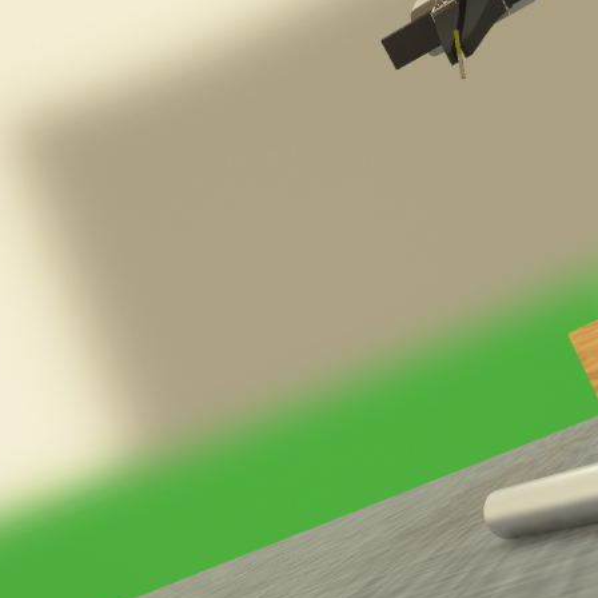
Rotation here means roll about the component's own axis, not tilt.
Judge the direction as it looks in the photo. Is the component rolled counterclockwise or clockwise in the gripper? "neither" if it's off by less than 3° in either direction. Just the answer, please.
clockwise

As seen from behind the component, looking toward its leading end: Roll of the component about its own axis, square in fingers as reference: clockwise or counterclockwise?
counterclockwise

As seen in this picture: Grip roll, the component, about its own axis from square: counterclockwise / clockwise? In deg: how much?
15° clockwise
